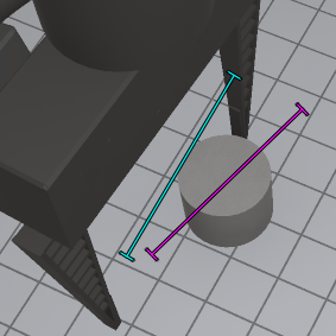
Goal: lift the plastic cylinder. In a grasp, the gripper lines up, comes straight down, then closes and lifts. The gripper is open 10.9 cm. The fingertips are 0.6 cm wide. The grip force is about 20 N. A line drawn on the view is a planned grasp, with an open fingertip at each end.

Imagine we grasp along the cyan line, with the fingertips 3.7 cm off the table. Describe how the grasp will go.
The fingers miss it, and close on air.
